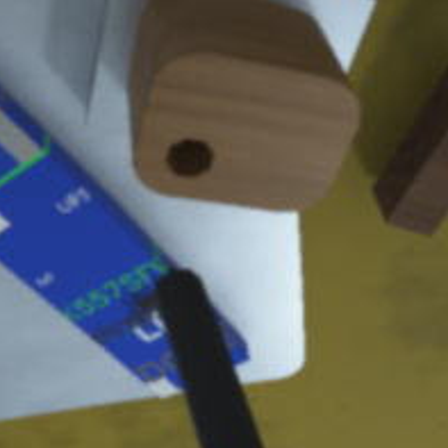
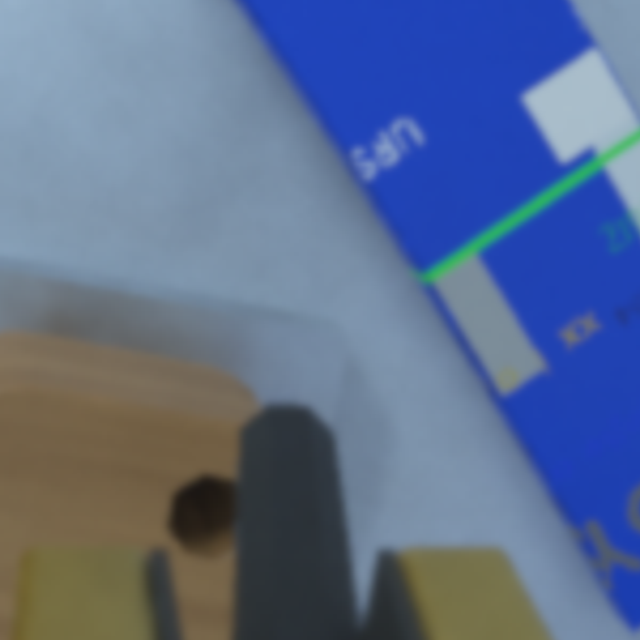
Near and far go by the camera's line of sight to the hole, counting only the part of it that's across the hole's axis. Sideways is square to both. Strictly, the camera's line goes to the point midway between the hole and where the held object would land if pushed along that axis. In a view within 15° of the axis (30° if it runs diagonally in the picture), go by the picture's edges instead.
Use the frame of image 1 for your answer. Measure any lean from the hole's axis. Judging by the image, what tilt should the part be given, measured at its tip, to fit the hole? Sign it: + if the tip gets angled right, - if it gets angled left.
9°

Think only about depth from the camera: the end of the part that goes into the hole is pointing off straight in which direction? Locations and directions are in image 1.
Away from the camera

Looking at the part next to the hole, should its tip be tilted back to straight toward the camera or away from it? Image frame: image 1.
Its tip should be tilted back toward the camera.

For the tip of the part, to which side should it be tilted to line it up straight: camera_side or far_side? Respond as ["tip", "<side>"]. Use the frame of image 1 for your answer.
["tip", "camera_side"]

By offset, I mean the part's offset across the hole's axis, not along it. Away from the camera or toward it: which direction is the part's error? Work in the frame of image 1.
Away from the camera.

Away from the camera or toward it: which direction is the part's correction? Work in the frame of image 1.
Toward the camera.

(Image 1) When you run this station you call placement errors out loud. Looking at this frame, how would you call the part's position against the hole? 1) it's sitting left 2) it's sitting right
1
